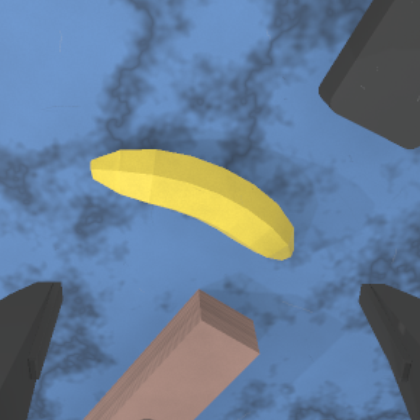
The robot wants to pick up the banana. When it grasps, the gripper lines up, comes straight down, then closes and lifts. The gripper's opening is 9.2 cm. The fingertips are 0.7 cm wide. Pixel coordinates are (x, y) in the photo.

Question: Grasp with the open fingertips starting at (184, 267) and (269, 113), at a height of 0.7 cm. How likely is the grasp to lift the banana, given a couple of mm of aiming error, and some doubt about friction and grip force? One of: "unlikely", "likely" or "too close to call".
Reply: likely
